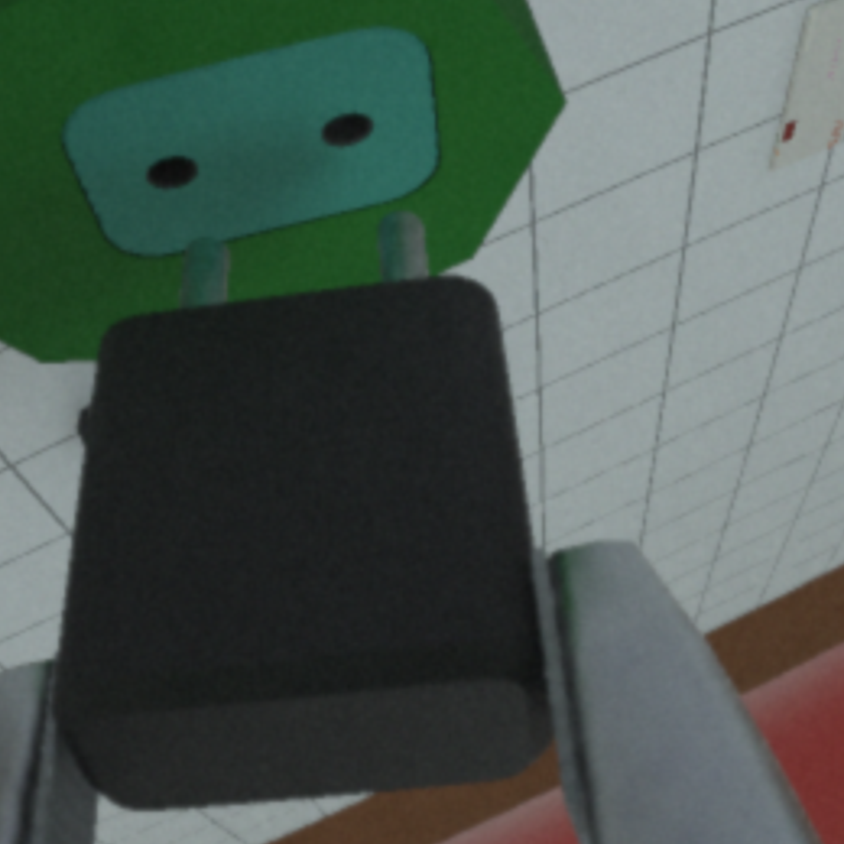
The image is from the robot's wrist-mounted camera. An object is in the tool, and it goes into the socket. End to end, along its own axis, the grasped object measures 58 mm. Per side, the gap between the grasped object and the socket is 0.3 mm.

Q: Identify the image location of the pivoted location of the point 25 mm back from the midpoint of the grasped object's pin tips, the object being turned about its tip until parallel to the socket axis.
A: (357, 466)

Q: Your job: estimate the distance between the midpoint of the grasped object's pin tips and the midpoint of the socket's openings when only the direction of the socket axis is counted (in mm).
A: 15

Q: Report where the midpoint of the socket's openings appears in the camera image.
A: (259, 151)

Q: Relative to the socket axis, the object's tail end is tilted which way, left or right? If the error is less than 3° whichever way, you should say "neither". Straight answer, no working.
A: Left

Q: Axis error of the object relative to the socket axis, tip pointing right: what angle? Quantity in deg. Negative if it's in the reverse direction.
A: +8

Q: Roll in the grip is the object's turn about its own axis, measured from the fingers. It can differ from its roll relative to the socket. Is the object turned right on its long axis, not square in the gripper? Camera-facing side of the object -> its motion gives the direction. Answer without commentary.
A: Yes

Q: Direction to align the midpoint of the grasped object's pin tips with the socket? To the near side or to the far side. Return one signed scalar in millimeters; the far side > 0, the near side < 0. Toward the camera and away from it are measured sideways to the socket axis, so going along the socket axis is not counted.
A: +5

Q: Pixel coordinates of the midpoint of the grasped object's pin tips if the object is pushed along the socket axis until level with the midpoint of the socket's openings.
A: (273, 119)

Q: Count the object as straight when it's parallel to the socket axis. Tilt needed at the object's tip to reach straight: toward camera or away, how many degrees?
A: Toward, 20°

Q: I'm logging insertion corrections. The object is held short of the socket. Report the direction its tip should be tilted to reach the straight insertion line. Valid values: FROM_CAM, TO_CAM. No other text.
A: TO_CAM

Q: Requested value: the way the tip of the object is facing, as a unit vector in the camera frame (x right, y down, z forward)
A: [-0.01, -0.75, 0.66]
